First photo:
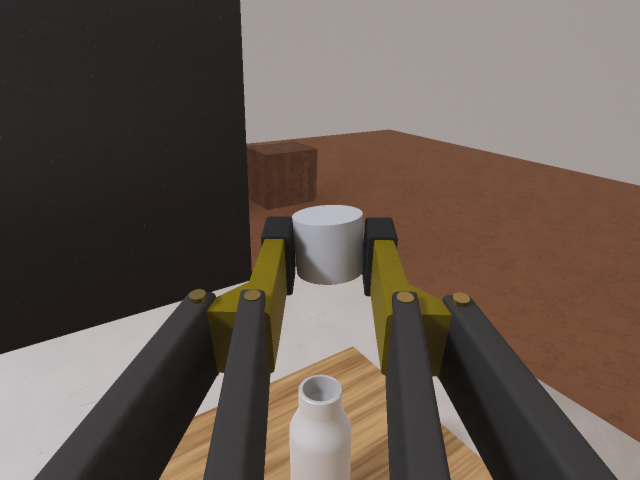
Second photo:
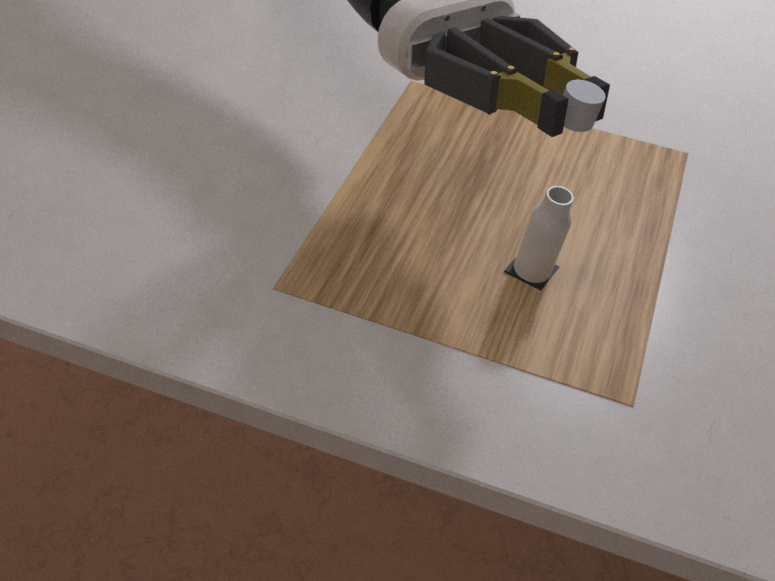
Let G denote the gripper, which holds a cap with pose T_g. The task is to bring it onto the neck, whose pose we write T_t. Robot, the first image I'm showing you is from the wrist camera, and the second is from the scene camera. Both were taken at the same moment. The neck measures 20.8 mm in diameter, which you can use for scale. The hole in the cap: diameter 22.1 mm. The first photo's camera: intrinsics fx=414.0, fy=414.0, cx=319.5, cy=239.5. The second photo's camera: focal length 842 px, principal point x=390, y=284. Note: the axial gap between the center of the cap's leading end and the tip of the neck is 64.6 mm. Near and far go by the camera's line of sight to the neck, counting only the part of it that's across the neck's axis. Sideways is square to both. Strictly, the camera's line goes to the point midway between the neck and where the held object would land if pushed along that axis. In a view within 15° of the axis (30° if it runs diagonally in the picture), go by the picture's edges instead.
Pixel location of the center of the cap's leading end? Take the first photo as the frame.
x=330, y=270
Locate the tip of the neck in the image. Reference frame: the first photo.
x=320, y=388
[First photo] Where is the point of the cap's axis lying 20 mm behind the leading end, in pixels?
x=327, y=222
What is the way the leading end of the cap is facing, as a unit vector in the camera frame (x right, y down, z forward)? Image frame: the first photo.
[0.06, 0.94, 0.34]
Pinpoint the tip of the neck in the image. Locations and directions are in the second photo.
x=560, y=195
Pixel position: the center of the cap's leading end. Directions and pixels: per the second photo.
x=574, y=119
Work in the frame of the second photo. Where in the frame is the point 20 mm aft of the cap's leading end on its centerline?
x=584, y=95
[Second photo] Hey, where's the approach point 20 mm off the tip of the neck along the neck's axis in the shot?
x=567, y=175
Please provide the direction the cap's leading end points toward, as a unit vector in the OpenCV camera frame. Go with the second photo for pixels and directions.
[-0.17, 0.67, 0.72]
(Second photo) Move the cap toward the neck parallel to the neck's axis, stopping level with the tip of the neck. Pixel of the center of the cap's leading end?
x=548, y=189
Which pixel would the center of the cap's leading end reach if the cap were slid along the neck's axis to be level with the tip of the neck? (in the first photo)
x=328, y=401
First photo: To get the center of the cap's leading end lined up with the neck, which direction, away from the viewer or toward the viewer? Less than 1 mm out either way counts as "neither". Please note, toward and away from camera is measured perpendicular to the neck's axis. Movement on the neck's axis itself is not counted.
Away
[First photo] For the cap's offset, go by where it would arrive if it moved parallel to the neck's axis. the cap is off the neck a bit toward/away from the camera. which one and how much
toward, 8.4 mm
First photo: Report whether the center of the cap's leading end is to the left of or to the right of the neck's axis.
Right
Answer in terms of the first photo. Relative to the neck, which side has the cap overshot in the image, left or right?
Right
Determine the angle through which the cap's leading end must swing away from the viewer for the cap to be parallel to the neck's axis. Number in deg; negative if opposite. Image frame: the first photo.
0
